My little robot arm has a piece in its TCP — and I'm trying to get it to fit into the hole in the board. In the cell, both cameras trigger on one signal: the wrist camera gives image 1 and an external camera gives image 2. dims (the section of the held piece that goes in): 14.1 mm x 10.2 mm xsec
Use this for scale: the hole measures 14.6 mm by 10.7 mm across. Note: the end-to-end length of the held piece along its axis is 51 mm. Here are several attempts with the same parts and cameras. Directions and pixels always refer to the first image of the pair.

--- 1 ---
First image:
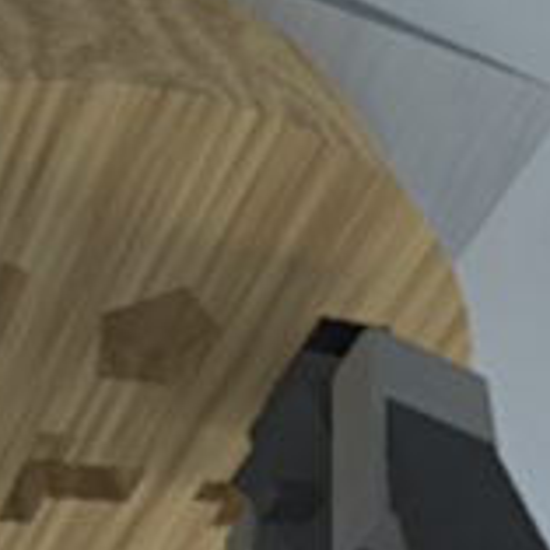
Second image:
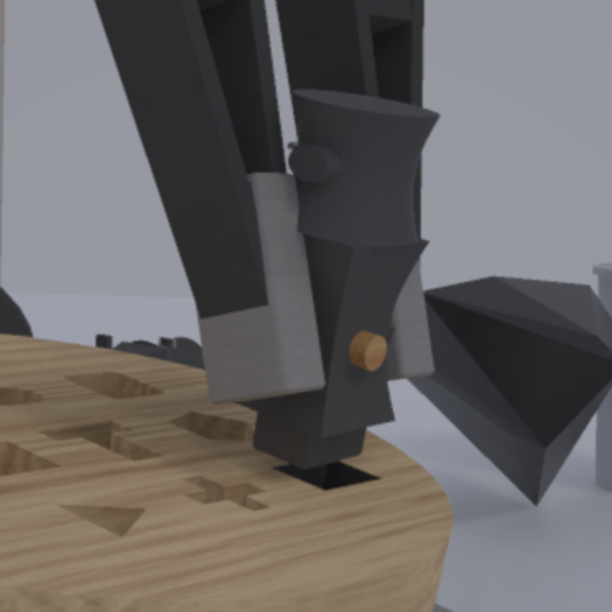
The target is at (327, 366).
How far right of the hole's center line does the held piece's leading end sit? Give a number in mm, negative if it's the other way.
-3.7
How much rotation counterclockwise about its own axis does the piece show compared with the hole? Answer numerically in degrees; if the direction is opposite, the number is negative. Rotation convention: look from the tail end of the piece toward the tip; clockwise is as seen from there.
0.0
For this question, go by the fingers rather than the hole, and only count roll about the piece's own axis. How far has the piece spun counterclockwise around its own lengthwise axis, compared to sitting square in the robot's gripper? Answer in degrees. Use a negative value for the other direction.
0.0
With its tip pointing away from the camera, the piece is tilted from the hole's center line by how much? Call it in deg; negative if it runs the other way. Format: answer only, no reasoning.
-1.4
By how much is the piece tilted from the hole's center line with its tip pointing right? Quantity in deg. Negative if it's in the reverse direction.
1.6
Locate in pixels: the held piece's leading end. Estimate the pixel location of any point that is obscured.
(307, 395)
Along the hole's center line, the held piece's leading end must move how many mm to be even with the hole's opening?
2.8 mm

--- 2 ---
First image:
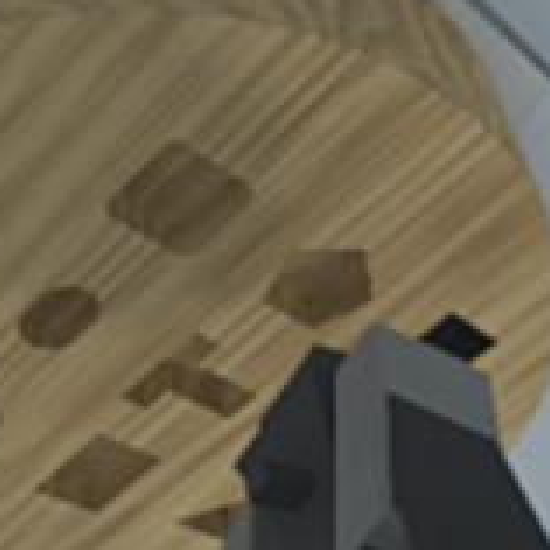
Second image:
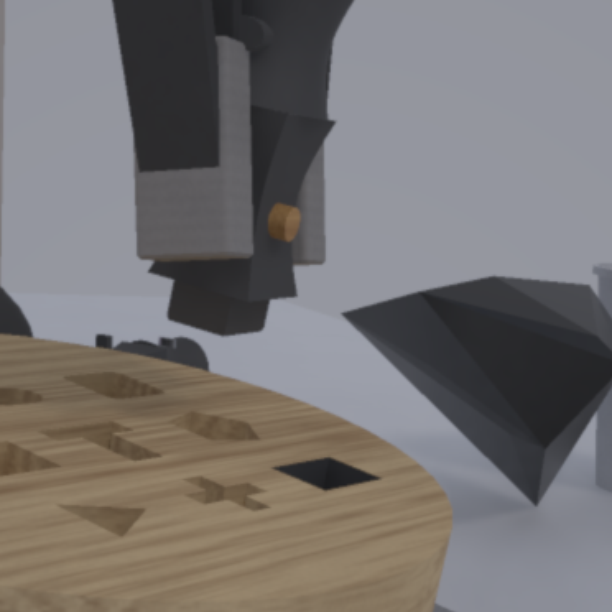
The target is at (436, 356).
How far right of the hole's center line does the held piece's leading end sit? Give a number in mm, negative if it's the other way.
-15.5
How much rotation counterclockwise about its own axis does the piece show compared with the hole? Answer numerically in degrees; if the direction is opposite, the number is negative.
14.2
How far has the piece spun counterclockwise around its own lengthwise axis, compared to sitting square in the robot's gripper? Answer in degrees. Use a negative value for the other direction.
-0.4
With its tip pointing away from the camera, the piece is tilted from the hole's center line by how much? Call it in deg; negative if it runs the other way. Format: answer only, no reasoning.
1.9
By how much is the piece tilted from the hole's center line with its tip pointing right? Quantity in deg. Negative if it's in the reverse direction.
-2.9
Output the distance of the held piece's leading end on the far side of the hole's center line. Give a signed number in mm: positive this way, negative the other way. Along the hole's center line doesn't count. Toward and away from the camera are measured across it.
-19.2
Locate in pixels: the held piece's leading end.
(321, 390)
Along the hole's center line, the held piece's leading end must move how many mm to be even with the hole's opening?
16.3 mm

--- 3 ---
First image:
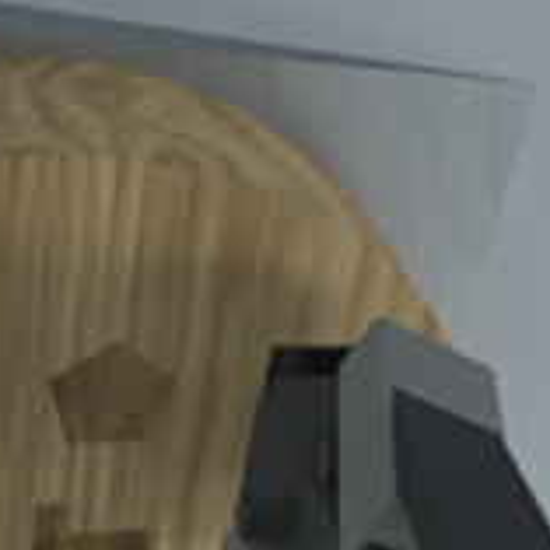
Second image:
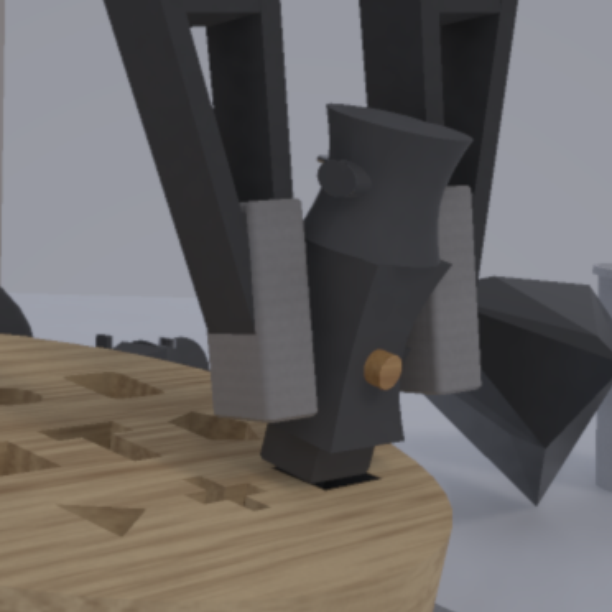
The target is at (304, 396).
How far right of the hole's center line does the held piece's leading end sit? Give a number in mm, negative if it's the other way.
-2.0
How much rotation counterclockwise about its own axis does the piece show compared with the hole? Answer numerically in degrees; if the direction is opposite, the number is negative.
-0.8
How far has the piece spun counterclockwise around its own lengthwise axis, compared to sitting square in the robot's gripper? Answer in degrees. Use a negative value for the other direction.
14.7
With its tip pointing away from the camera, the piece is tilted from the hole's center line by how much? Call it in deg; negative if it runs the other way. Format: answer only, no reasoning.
-1.3
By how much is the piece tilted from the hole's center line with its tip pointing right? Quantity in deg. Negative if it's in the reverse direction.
-2.9
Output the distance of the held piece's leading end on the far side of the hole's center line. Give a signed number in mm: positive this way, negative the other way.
2.3
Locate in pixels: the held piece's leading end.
(298, 422)
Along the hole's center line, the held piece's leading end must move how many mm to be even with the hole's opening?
1.3 mm

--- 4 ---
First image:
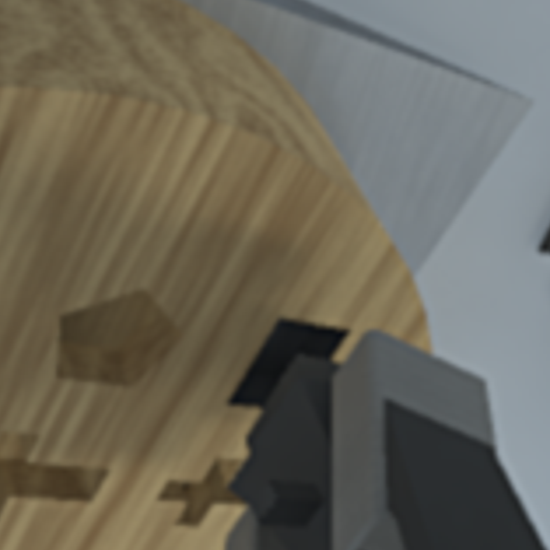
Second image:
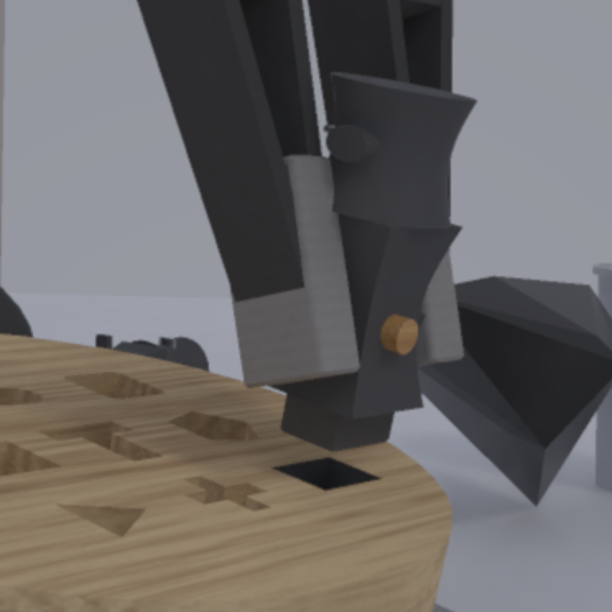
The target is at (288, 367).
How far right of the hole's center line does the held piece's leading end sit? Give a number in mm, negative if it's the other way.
0.0
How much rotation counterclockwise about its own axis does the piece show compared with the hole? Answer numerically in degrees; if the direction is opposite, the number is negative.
0.0
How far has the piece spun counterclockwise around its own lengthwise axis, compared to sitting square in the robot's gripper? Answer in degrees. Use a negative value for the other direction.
0.0
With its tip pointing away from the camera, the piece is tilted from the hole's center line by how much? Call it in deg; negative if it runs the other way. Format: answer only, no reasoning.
0.0
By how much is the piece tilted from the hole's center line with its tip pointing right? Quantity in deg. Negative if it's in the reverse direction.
0.0
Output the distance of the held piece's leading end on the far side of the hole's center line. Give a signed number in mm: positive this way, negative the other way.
0.0
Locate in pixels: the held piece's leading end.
(304, 401)
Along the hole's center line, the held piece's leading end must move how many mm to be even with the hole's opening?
5.8 mm

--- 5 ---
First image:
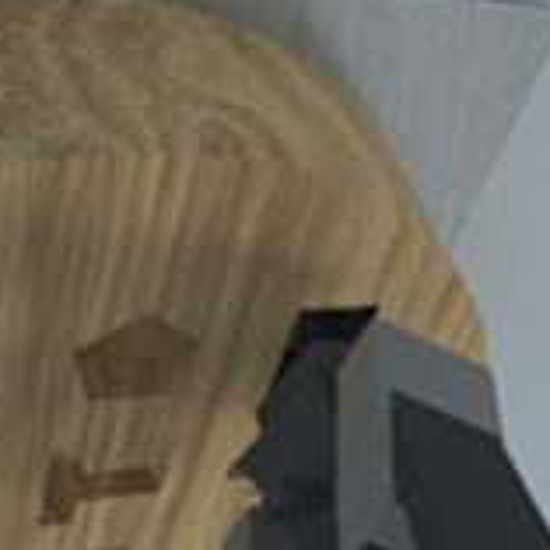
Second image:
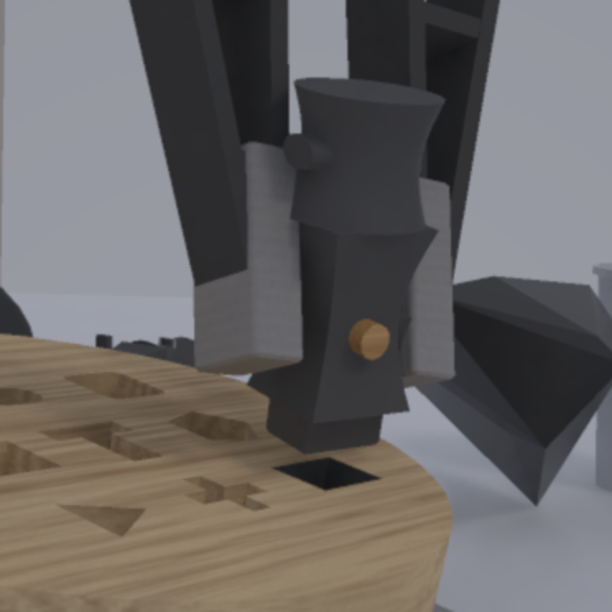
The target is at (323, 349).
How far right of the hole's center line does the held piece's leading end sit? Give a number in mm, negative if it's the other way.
-1.9
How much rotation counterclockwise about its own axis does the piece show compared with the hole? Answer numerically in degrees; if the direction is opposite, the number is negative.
-15.0
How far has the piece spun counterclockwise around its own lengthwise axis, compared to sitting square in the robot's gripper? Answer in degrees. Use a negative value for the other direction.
0.2
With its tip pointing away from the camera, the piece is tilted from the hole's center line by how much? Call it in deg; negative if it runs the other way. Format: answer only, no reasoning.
-4.5
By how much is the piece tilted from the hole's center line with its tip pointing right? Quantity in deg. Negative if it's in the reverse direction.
2.8
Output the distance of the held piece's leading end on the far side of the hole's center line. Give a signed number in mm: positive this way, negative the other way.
-1.7
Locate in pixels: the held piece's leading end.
(318, 377)
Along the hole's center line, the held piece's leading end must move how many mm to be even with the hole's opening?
4.7 mm

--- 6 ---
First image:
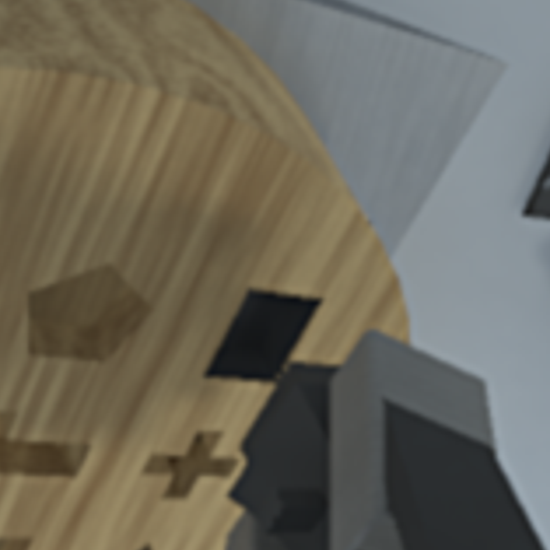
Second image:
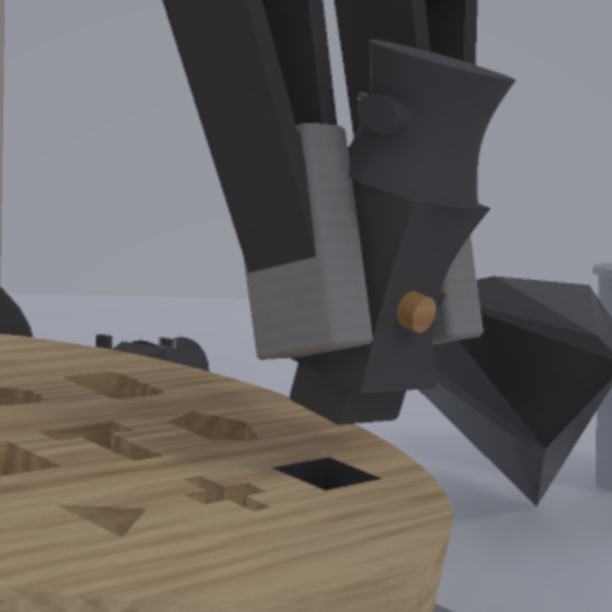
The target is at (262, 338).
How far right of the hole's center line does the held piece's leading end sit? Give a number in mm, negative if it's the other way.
0.3
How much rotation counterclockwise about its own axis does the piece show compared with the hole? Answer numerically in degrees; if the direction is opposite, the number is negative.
-2.8
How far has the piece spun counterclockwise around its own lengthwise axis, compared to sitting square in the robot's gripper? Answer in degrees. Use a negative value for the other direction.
-0.1
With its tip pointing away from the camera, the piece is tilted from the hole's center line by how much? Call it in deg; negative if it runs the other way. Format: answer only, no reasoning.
-2.0
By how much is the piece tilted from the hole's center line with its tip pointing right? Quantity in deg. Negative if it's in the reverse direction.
-4.1
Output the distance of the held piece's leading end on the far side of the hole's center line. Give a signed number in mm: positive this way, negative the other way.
1.6
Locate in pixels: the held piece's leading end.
(297, 404)
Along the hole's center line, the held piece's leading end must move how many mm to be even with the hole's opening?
10.4 mm
